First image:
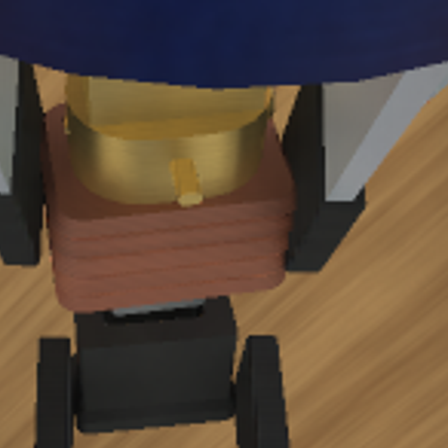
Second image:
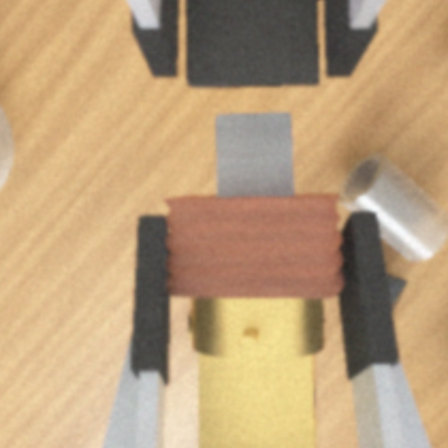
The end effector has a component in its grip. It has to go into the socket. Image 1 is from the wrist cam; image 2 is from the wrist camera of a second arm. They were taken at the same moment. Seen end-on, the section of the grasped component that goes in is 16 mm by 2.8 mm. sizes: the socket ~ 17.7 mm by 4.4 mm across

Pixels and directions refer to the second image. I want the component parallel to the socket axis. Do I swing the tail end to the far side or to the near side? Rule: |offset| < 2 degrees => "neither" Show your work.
If it were straight, the component would be seen about 89° from end-on
It's seen about 85° from end-on
Its tail end leans 89 - 85 = 4° to the near side, so its tip points to the far side
Answer: far side

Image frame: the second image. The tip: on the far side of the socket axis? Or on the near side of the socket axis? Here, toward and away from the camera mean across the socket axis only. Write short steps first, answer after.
The second image: tip at (253, 113), socket at (254, 85)
The first image: tip at (157, 304), socket at (153, 310)
Let g be the gap along the axis, d the offset away from the second image's camera, and s the offset to the right in the second image
s ≈ -0.3 mm
In the second image it looks 5.8 mm out along the axis: 1.0 g + 0.06 d = 5.8
In the first image it looks 1.1 mm out along the axis: 0.67 g + 0.74 d - 0.06 s = 1.1
Solving: g = 6.0 mm, d = -4.0 mm
Answer: near side

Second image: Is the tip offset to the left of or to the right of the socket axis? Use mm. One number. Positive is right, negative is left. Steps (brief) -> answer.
Tip at (253, 113), socket at (254, 85)
Gap along the axis ≈ 6.1 mm
Pushed straight in, it lands at (253, 84)
Its miss has a component of 1.6 px left
Scale that way ≈ 4.66 px/mm
Offset = 1.6 / 4.66 = 0.3 mm
Answer: -0.3

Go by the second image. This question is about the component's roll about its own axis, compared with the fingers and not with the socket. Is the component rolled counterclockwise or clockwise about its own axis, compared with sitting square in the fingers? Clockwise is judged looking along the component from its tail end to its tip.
counterclockwise

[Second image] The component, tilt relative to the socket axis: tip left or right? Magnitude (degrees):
0 degrees
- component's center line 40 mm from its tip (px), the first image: (166, 124)
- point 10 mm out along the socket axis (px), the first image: (154, 271)
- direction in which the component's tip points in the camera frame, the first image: [-0.01, 0.62, 0.78]
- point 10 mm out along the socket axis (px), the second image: (255, 131)
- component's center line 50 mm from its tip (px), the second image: (258, 361)
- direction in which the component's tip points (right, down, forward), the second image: [-0.02, -0.99, 0.13]
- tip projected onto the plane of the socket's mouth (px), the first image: (157, 327)

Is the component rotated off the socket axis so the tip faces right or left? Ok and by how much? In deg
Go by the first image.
left, 1 degree
